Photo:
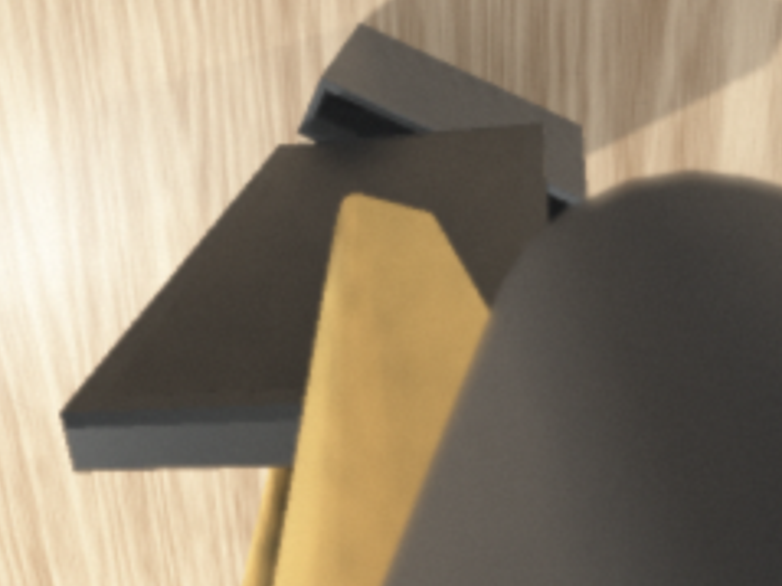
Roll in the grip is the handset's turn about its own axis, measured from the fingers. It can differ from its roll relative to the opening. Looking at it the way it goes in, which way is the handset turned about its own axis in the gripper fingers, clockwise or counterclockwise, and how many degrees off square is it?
24.2° counterclockwise
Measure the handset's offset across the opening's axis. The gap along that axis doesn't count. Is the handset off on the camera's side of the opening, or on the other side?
the camera's side
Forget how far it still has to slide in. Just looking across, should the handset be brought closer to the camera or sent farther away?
farther away
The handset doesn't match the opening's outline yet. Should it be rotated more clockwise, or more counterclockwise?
It should be rotated more clockwise.
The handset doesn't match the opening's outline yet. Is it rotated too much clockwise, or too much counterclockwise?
It's rotated too much counterclockwise.
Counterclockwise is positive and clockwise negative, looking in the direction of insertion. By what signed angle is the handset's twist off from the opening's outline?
+31.0°
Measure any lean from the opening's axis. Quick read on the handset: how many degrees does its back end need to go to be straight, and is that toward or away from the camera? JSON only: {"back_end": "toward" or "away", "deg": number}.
{"back_end": "away", "deg": 3.9}
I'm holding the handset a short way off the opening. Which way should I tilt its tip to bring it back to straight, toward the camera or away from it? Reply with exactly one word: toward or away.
toward
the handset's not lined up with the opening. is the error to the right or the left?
to the left
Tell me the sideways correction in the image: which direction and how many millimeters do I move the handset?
Right, 7.5 mm
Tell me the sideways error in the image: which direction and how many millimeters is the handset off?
Left, 7.5 mm
